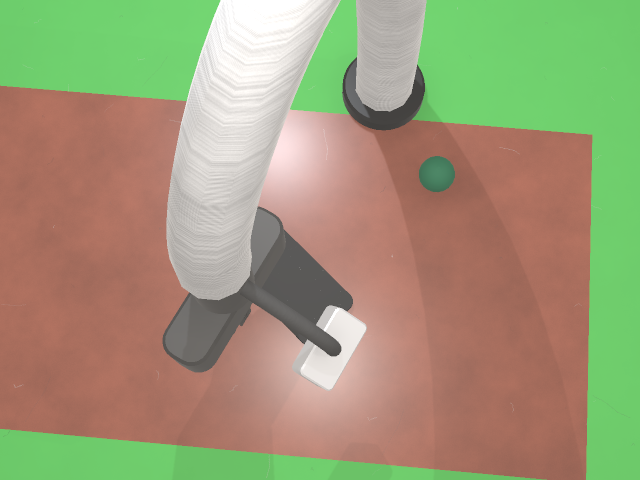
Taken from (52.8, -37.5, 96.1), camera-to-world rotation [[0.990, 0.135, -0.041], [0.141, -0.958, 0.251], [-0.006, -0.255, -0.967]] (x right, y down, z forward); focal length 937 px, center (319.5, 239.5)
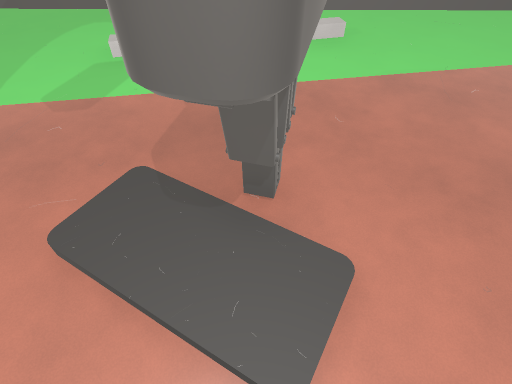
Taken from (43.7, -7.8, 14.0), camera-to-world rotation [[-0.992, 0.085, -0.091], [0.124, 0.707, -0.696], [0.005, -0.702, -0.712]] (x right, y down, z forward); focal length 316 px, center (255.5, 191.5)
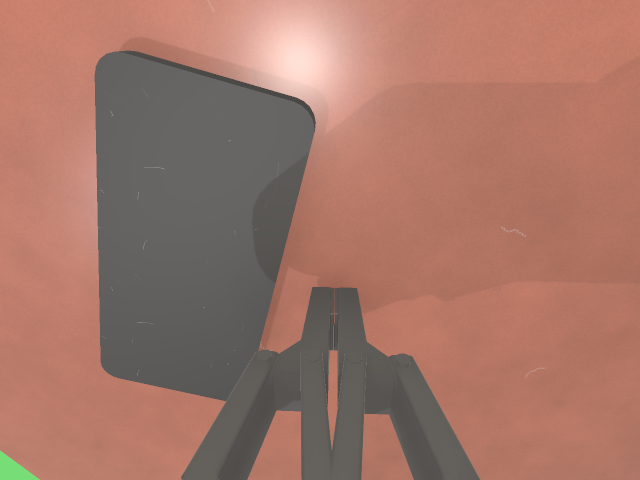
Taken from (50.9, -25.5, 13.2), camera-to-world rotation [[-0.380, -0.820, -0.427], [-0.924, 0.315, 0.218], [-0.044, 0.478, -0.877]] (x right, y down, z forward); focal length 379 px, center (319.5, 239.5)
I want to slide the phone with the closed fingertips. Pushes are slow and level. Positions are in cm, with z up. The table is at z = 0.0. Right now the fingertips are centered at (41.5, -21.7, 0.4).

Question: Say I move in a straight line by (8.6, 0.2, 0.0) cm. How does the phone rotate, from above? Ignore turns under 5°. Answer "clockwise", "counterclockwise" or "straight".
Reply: counterclockwise

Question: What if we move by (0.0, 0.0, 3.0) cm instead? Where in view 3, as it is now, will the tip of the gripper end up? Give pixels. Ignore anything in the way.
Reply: (333, 358)

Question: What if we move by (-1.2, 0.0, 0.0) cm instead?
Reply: (344, 326)

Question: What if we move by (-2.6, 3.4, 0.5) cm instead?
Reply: (286, 374)
